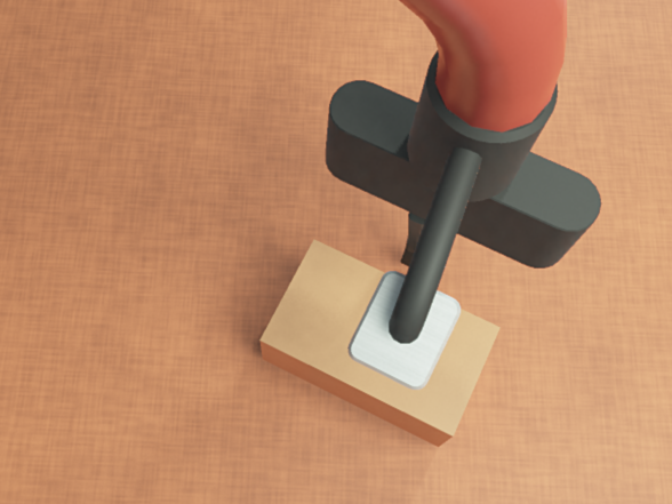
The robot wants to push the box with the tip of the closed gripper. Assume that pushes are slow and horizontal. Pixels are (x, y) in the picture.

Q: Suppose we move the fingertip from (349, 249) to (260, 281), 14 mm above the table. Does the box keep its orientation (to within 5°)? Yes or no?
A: No
